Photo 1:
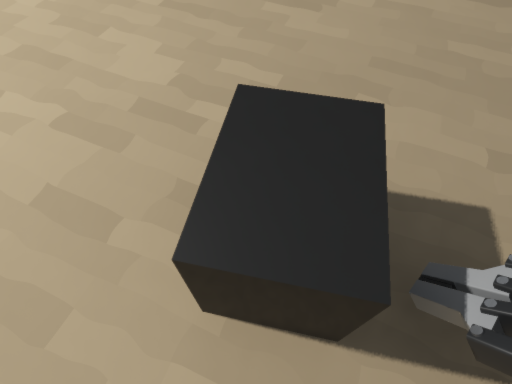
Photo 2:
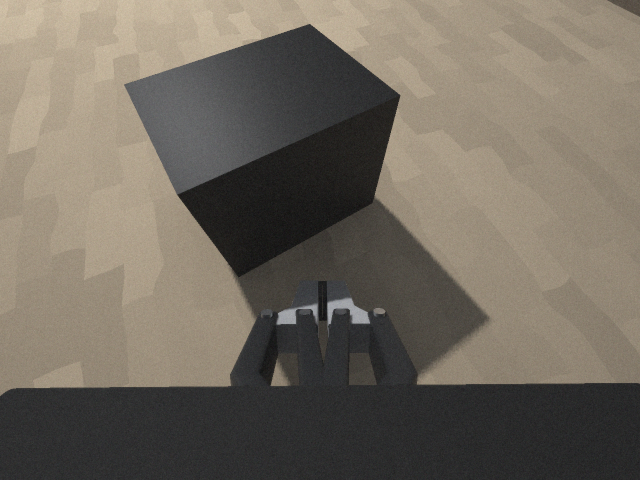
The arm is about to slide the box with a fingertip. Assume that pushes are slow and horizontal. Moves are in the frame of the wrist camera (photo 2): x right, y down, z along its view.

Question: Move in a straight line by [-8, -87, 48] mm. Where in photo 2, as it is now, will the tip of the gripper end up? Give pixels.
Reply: [309, 155]

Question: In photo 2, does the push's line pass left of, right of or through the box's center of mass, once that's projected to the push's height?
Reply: Right of it

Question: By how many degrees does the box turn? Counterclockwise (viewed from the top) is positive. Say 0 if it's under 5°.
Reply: 26
